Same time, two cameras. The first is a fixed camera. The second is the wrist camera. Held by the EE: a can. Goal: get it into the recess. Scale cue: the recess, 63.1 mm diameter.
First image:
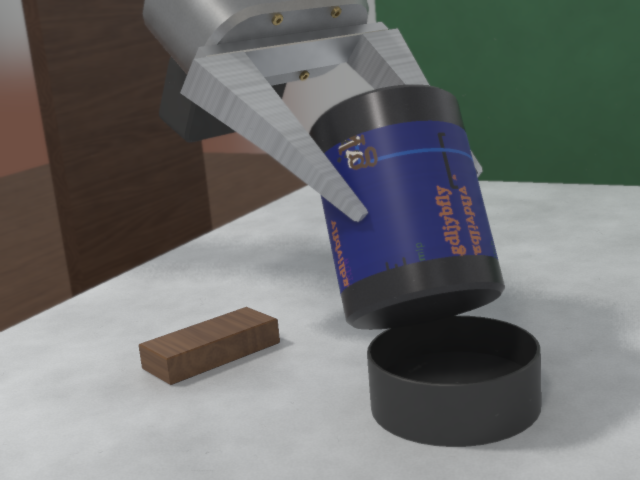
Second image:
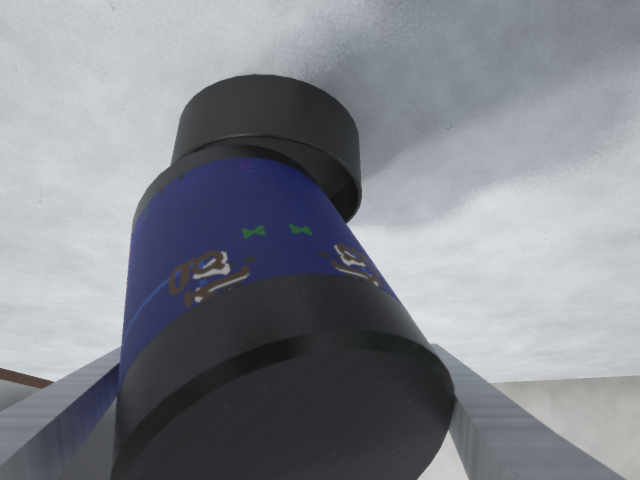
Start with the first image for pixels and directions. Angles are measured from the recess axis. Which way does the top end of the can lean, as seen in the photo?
Left

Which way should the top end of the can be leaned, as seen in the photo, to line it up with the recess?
Right

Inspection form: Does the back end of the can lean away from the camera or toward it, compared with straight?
The back end leans 31° away from the camera.

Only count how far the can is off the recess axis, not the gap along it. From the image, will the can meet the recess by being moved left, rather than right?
No

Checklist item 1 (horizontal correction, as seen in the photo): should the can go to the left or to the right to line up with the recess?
Right

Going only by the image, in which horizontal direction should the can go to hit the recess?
Rightward

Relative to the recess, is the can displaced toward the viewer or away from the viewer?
Toward the viewer

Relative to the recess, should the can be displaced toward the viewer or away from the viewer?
Away from the viewer
